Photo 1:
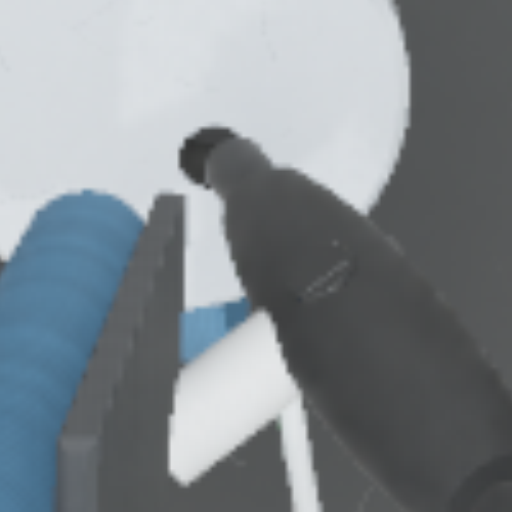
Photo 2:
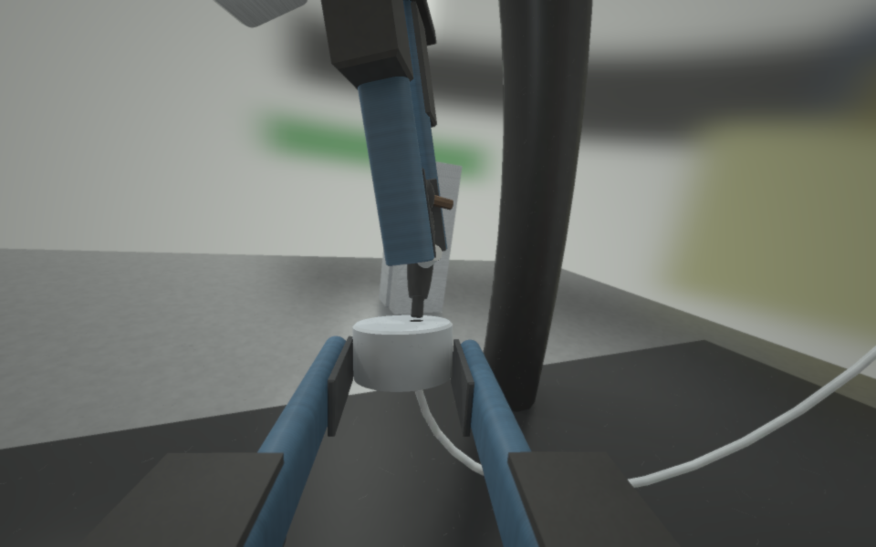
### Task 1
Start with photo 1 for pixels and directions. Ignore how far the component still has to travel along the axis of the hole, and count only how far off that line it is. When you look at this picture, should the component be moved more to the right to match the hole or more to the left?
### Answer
left
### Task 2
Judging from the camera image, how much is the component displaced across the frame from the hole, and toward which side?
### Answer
1 mm toward the right
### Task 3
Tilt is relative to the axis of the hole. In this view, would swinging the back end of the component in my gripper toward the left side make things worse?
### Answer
No
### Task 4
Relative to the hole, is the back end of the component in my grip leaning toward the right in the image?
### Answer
Yes
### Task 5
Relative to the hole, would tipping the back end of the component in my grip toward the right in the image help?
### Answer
No
